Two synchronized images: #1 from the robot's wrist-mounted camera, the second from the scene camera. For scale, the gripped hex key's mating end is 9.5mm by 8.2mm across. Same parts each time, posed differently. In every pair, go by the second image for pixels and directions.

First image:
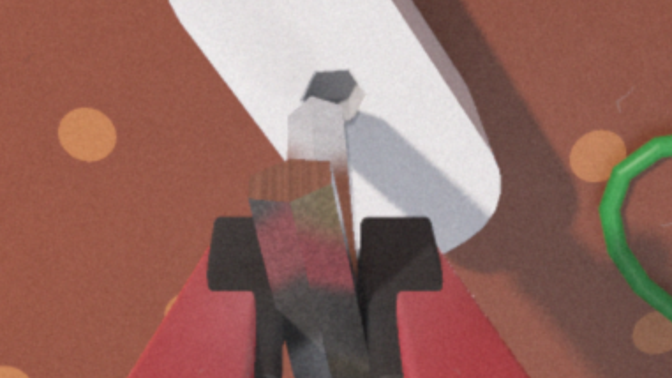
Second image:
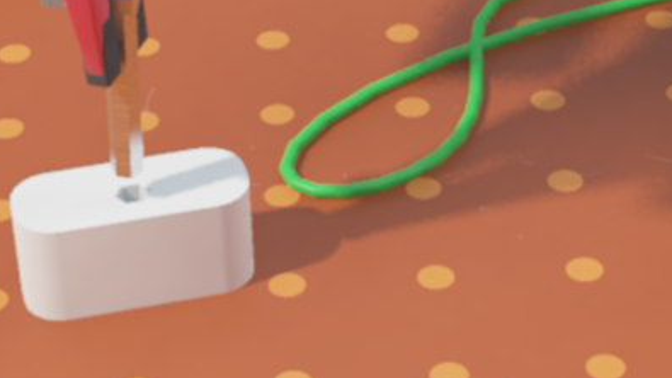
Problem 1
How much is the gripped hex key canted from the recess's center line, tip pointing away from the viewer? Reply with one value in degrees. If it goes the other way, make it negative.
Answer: 0.8
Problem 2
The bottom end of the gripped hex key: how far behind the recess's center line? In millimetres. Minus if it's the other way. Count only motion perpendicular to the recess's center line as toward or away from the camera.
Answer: -2.5
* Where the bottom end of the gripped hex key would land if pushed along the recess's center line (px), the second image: x=130, y=198

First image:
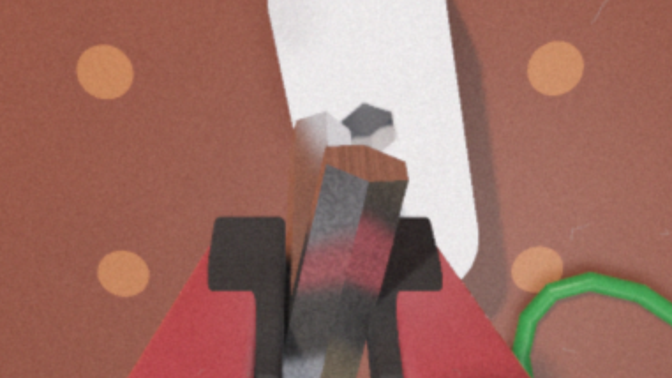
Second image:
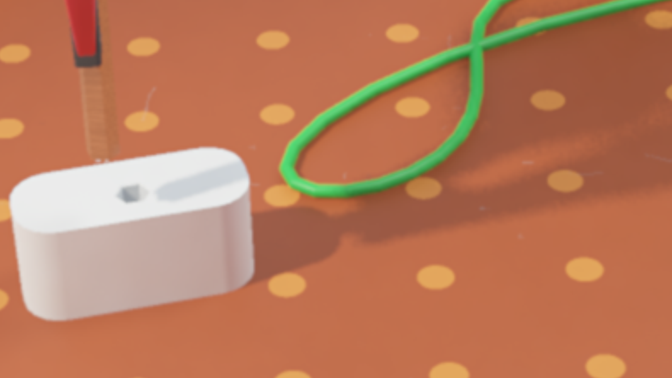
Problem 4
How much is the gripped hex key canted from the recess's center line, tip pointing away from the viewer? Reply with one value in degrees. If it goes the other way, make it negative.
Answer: 0.3
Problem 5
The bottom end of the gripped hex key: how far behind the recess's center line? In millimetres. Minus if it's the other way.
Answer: -7.9
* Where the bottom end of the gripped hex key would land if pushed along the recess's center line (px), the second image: x=109, y=212
